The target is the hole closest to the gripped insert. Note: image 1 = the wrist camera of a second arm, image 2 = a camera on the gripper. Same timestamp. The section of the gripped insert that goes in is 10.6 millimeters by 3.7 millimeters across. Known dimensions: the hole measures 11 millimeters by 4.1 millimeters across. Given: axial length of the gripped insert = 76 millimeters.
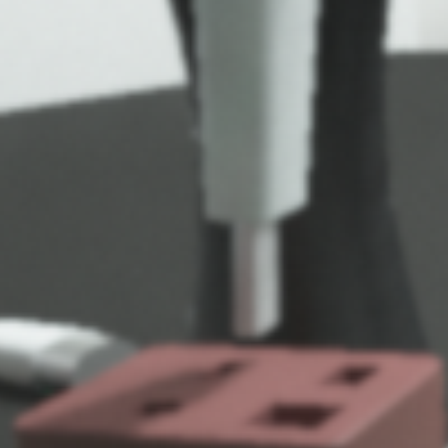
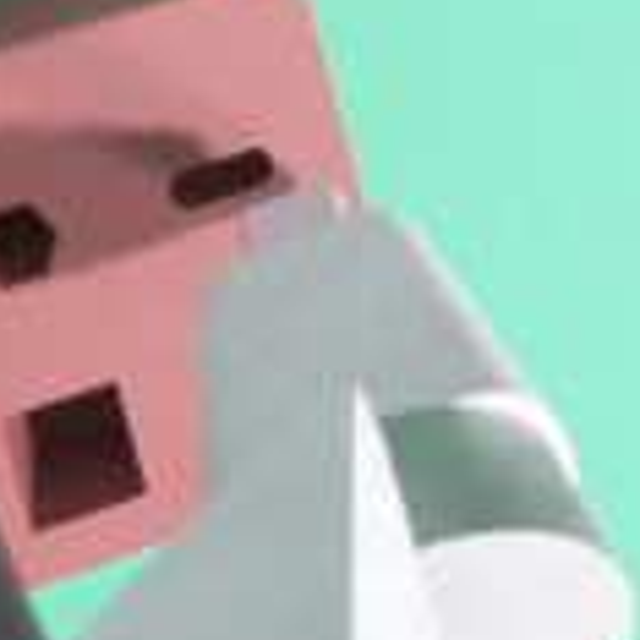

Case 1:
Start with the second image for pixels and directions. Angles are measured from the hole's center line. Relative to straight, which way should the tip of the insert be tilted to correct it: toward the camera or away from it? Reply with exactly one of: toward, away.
away
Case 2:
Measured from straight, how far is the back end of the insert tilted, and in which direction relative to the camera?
5°, away from the camera
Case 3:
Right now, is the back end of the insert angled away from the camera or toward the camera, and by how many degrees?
Away from the camera, 5 degrees
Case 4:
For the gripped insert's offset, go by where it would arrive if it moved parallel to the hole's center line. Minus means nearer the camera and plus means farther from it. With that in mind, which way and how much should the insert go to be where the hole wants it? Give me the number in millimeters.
-4 mm
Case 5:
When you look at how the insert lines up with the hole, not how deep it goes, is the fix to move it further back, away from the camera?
No
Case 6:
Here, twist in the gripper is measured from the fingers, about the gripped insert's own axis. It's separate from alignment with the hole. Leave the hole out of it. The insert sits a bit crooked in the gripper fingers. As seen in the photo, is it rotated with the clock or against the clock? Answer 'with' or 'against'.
with
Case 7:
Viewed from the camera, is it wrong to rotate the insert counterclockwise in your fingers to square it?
No
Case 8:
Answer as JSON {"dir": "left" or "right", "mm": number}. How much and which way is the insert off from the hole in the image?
{"dir": "right", "mm": 5}
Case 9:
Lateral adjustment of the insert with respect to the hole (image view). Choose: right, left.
Left
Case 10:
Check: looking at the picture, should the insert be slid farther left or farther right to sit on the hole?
Farther left
